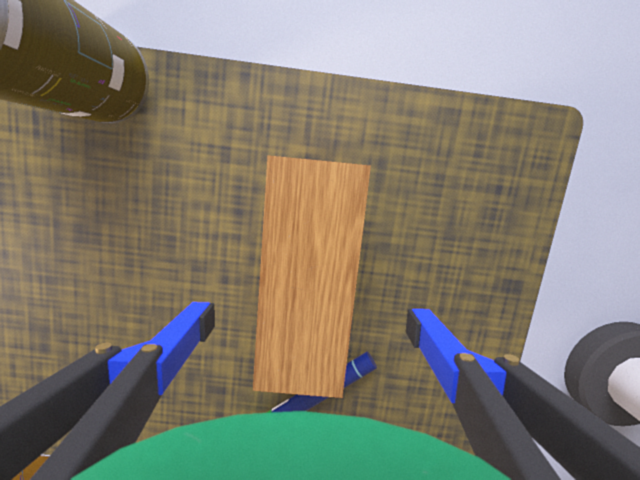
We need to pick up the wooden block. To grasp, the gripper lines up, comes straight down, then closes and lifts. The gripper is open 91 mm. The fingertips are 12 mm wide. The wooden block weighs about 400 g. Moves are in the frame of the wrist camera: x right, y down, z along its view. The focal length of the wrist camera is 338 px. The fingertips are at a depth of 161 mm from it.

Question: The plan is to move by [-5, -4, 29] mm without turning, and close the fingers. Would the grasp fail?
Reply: Yes
